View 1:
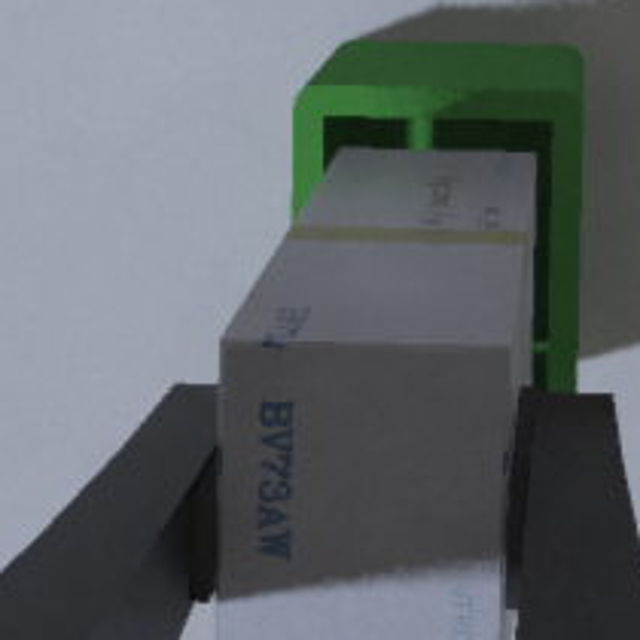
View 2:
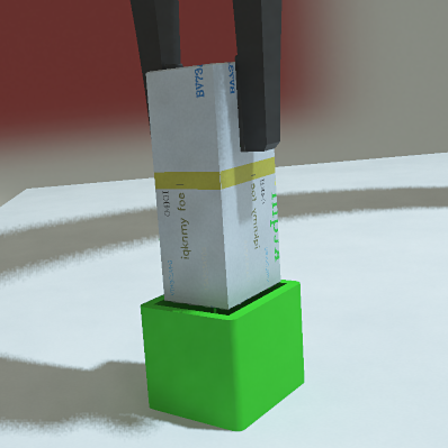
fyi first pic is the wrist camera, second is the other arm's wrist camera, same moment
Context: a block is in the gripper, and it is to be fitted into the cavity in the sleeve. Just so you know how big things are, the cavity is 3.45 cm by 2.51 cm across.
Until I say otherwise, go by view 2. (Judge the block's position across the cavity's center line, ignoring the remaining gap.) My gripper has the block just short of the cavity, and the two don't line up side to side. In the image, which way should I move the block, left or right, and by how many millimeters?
Left, 0.7 mm
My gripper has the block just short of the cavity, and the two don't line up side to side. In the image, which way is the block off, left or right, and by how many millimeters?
Right, 0.7 mm
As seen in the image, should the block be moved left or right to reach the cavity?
Left
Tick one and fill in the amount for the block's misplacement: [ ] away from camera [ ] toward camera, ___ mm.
Away from camera, 1.4 mm
